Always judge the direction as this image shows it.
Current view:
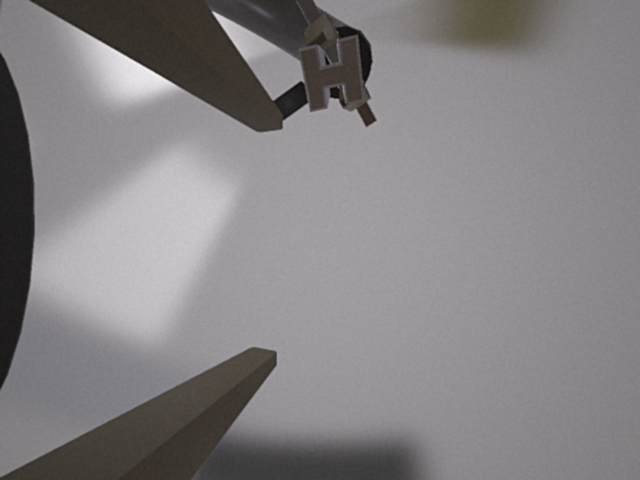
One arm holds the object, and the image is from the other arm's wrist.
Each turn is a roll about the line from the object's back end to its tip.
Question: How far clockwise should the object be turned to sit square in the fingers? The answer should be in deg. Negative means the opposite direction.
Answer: -22.6

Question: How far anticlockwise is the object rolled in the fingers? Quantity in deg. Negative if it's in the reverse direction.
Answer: -22.6
